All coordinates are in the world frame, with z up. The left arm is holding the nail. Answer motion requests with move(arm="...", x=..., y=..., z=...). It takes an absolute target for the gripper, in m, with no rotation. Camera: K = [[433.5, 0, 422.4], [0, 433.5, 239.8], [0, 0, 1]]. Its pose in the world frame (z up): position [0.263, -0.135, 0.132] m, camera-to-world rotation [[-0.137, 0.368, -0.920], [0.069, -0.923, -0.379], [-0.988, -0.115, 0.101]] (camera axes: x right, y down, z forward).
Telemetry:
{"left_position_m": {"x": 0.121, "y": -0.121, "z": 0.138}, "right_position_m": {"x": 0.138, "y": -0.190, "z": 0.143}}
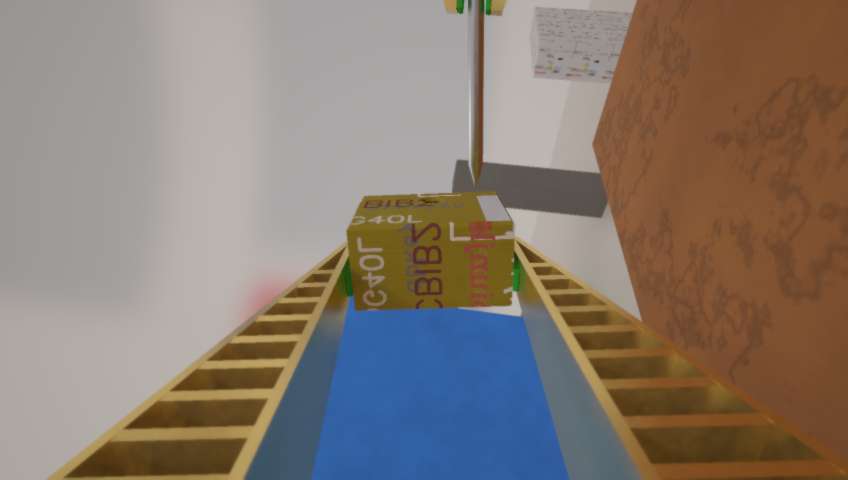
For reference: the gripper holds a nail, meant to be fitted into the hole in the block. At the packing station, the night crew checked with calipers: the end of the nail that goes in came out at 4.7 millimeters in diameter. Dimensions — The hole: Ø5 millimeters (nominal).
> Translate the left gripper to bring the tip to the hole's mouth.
move(arm="left", x=0.134, y=-0.123, z=0.151)
